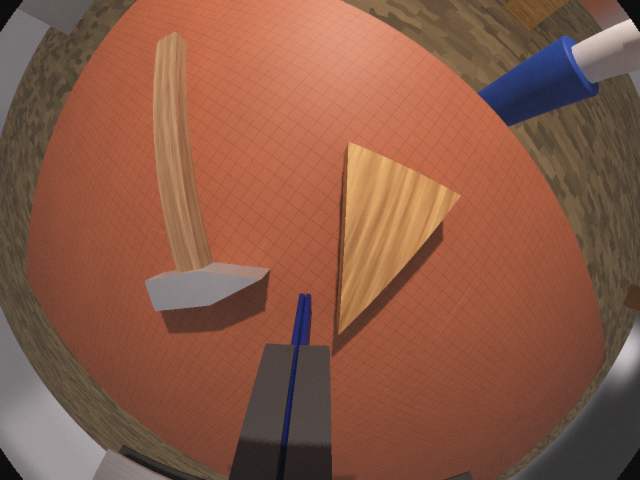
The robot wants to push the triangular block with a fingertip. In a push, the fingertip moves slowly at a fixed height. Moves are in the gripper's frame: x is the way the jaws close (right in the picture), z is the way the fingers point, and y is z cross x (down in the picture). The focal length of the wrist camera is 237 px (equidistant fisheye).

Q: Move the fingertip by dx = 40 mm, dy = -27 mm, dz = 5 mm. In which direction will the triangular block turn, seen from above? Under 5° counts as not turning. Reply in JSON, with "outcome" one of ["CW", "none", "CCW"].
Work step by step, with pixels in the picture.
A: The push goes from (305, 304) to (366, 264).
In the picture, it goes mostly right.
The center of mass is at (381, 224).
The push's line passes below the center of mass.
Pushing right, below the center of mass, turns it counterclockwise.
Answer: {"outcome": "CCW"}
